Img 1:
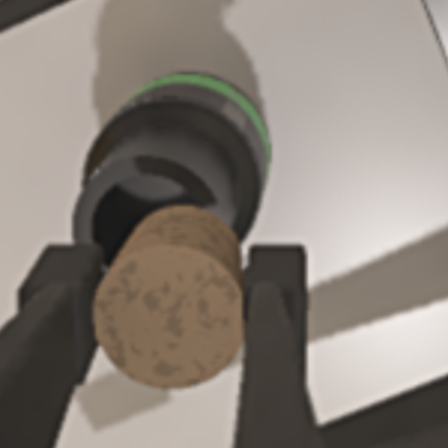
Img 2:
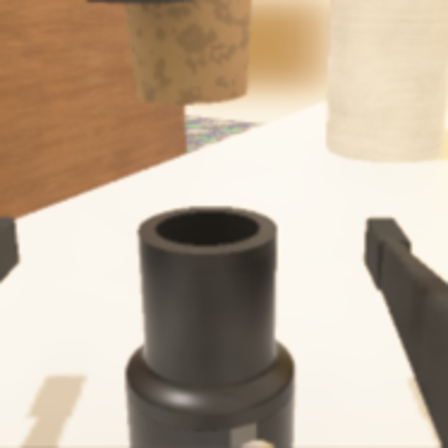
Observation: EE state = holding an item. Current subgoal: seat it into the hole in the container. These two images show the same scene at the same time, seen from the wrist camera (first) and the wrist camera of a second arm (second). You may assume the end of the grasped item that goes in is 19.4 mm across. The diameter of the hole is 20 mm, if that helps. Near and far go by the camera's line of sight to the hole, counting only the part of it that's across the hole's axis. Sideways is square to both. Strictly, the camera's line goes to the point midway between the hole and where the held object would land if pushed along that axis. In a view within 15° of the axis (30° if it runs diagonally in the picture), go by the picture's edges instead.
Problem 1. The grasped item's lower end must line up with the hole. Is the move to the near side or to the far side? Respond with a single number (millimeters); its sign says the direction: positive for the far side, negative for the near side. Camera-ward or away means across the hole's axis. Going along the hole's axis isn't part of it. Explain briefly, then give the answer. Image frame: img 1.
Img 1: leading end at (184, 262), hole at (148, 231)
Img 2: leading end at (192, 93), hole at (208, 227)
Let g be the gap along the axis, d the offset away from img 1's camera, and s the offset to the right in img 1
s ≈ 7.5 mm
In img 1 it looks 1.5 mm out along the axis: 0.31 g + 0.95 d - 0.05 s = 1.5
In img 2 it looks 21.7 mm out along the axis: 0.94 g + 0.28 d - 0.2 s = 21.7
Solving: g = 26.7 mm, d = -6.7 mm
=> 6.7
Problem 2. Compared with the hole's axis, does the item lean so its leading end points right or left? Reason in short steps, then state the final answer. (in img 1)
Leading end at (184, 262)
20 mm back along its center line: (173, 305)
If it were straight, that would be at (167, 304)
The difference has a component of 5.6 px right
At about 7.28 px/mm, that's 5.6 / 7.28 = 0.8 mm
Its rear end leans asin(0.8 / 20) = 2° that way, so its leading end points left
=> Left
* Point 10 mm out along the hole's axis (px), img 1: (139, 248)
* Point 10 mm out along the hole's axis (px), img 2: (207, 176)
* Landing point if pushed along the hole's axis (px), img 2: (196, 246)
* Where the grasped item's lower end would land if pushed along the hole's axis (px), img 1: (203, 217)
